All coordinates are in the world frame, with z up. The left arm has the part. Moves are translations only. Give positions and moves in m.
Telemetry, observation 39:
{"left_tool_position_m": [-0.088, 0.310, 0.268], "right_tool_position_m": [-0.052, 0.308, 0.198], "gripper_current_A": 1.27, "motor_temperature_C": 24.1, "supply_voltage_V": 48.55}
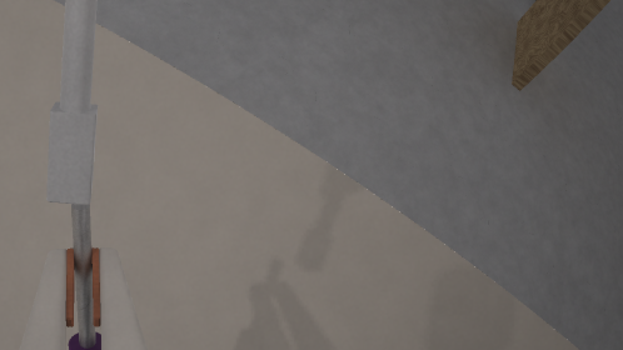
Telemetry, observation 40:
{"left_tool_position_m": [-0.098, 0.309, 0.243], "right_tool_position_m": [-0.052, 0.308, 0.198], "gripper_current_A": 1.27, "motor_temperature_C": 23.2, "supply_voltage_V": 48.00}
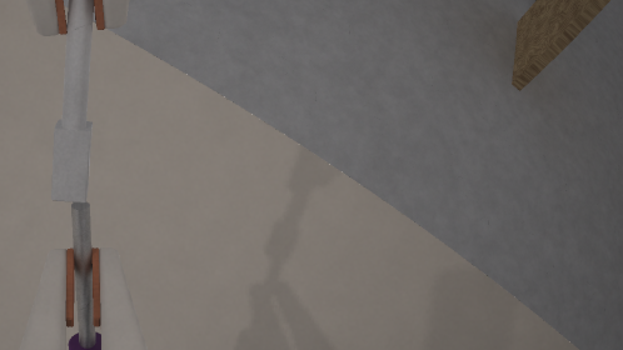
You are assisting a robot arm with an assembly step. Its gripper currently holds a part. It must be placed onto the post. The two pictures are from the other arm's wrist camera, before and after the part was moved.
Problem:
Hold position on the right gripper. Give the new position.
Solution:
[-0.052, 0.308, 0.198]

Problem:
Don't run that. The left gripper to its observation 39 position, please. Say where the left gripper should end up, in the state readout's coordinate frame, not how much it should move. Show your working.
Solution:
Now at [-0.098, 0.309, 0.243]
Move by [0.010, 0.001, 0.025]
x: -0.098 + 0.010 = -0.088
y: 0.309 + 0.001 = 0.310
z: 0.243 + 0.025 = 0.268
So: [-0.088, 0.310, 0.268]

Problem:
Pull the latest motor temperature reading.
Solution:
23.2 C
